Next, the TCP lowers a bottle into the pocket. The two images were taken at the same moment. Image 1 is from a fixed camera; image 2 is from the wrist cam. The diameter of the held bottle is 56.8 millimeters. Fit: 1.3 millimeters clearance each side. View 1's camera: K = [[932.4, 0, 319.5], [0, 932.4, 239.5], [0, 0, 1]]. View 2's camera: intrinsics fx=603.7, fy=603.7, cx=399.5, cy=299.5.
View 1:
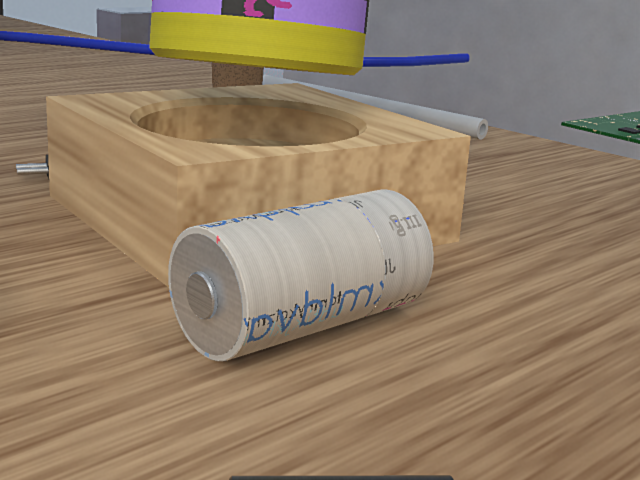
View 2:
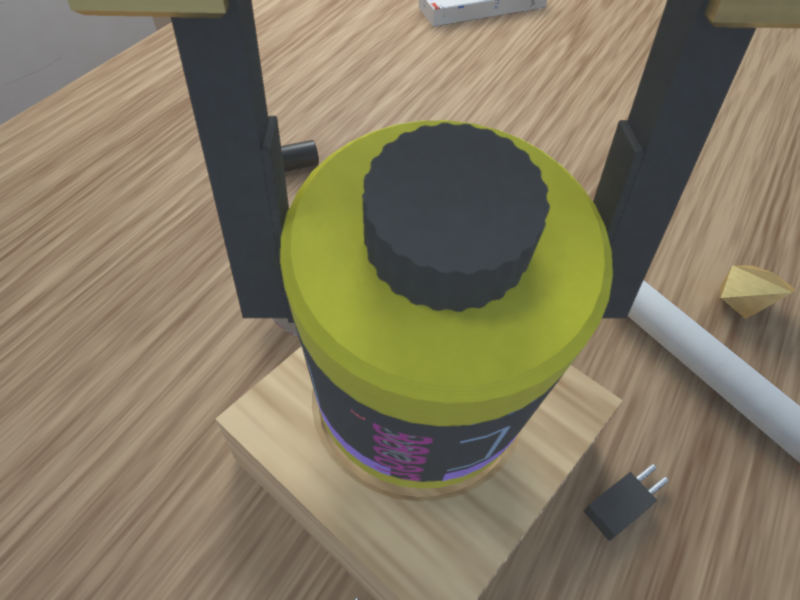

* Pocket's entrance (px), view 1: (249, 119)
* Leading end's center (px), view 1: (256, 66)
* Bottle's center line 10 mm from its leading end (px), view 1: (259, 28)
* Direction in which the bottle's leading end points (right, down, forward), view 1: [-0.09, 0.98, 0.17]
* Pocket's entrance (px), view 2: (418, 395)
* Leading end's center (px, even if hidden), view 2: (421, 383)
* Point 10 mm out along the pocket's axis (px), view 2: (420, 378)
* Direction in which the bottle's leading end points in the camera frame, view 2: [-0.03, 0.46, 0.89]
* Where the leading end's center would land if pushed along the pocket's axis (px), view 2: (418, 406)
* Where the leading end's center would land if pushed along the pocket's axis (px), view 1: (254, 116)
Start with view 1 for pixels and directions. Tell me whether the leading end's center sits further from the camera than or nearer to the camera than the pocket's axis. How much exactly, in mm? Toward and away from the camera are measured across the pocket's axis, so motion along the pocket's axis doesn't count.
3.6 mm further
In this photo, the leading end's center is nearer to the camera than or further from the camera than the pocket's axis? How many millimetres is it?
3.6 mm further
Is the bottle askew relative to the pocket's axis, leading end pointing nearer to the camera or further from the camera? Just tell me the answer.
Nearer
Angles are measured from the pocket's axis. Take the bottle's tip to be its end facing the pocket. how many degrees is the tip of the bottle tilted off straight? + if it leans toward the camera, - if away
+8.9°
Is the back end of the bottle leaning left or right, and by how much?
Right, 2.7°
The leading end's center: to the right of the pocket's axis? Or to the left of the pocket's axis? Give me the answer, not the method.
Right
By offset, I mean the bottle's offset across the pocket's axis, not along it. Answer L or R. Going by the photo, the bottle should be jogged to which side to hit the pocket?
L
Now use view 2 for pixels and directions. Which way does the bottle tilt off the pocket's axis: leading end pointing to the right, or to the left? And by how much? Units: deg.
1.2 degrees left
